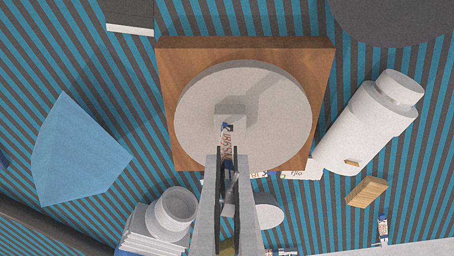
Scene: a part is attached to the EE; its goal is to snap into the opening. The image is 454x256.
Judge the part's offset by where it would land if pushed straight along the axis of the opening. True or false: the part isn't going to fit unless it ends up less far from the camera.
False
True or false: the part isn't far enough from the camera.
True
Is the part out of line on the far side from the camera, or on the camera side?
On the camera side, 2.5 mm.
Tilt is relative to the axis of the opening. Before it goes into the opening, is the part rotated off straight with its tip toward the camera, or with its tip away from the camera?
It's rotated with its tip away from the camera.
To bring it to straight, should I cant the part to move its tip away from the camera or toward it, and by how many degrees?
Tip toward the camera, 8°
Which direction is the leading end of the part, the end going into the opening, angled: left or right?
left
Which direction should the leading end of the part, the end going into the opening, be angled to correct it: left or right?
right
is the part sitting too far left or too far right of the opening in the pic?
too far left
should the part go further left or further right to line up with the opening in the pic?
further right
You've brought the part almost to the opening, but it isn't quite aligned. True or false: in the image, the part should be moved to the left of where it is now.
False
